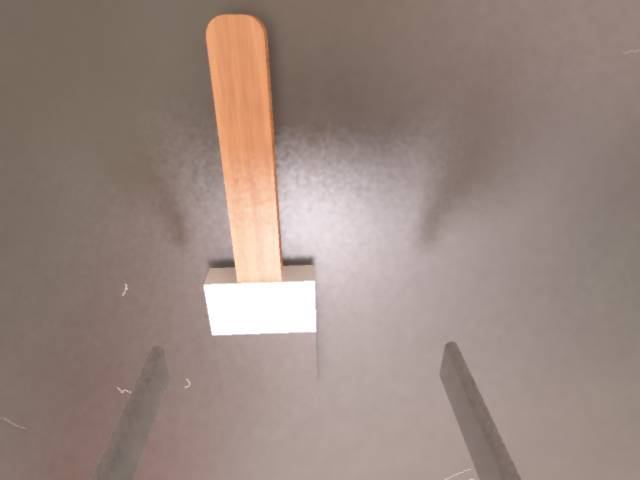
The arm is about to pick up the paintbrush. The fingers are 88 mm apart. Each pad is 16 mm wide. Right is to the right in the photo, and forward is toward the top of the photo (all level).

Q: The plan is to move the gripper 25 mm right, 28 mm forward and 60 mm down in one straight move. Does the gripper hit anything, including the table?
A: Yes
